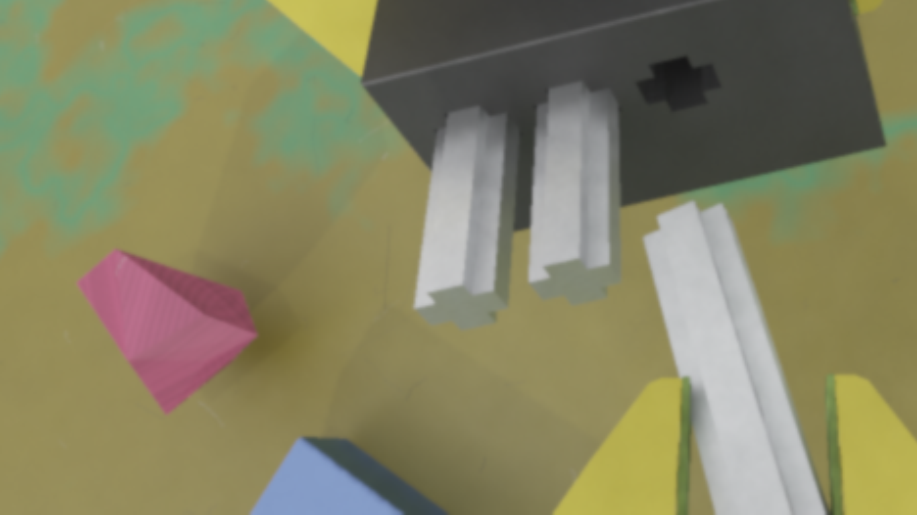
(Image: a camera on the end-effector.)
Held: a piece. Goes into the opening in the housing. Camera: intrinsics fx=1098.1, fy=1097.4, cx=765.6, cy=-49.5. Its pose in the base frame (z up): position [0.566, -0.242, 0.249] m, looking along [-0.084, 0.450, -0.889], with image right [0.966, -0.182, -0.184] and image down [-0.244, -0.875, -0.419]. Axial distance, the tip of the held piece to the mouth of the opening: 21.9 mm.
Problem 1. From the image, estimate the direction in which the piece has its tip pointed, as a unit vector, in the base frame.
[-0.19, 0.93, -0.31]
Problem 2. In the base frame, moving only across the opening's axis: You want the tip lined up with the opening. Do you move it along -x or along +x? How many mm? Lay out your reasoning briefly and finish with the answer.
Move right ≈ 0.1 mm, along [0.97, -0.08, -0.23]
Move to the far side ≈ 2.3 mm, along [-0.25, -0.32, -0.91]
x: 0.1 × 0.97 + 2.3 × -0.25 = -0.5 mm
=> 0.5 mm -x
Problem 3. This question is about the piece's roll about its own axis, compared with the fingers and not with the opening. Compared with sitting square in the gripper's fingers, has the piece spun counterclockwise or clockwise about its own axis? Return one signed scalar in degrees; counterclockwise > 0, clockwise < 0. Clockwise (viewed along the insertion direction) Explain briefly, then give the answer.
Across its tip, its midline runs from x=649, y=246 to x=727, y=212
Square in the fingers, that would run from x=647, y=240 to x=729, y=218
So it's rolled about 15° counterclockwise
=> 15
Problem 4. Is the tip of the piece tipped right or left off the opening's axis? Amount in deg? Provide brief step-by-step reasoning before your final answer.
Tip at x=688, y=229
20 mm back along its center line: x=741, y=404
If it were straight, that would be at x=701, y=415
The difference has a component of 40.4 px right
At about 10.7 px/mm, that's 40.4 / 10.7 = 3.8 mm
Its tail end leans asin(3.8 / 20) = 11° that way, so its tip points left
=> 11° left
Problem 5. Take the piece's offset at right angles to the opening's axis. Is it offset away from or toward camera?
Toward
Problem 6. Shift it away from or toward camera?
Away
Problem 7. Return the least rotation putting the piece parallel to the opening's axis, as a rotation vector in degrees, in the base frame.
[-1, -4, -10]
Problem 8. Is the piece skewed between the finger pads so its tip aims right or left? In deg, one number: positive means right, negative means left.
-16
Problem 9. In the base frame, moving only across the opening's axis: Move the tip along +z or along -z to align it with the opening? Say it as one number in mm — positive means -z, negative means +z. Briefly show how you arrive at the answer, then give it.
Move right ≈ 0.1 mm, along [0.97, -0.08, -0.23]
Move to the far side ≈ 2.3 mm, along [-0.25, -0.32, -0.91]
z: 0.1 × -0.23 + 2.3 × -0.91 = -2.1 mm
=> 2.1
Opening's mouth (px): x=679, y=84
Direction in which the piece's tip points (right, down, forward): [-0.30, -0.64, 0.71]
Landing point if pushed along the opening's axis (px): x=677, y=72
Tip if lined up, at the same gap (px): x=689, y=240
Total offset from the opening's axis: 2.3 mm
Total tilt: 11°
